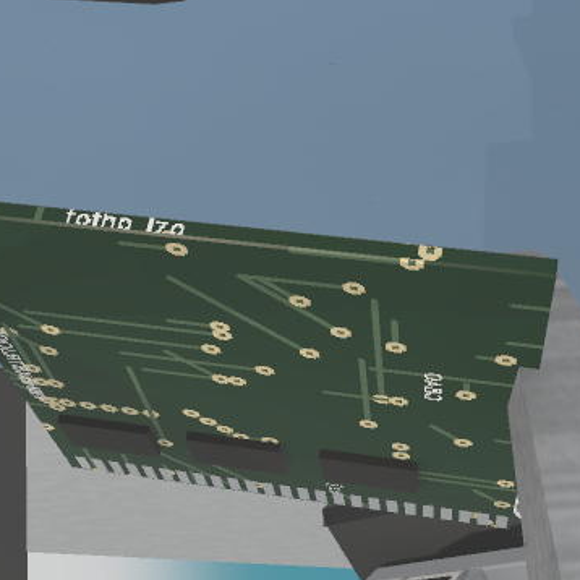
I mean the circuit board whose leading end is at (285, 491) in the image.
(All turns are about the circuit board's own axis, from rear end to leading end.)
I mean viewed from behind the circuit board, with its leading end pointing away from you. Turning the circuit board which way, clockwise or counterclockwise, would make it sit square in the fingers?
counterclockwise

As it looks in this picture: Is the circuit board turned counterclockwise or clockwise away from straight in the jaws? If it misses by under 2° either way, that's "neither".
clockwise

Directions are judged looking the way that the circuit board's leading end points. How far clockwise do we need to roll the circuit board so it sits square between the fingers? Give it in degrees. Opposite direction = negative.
-14

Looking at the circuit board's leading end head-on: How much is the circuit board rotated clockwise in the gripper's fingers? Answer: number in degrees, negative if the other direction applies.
-14
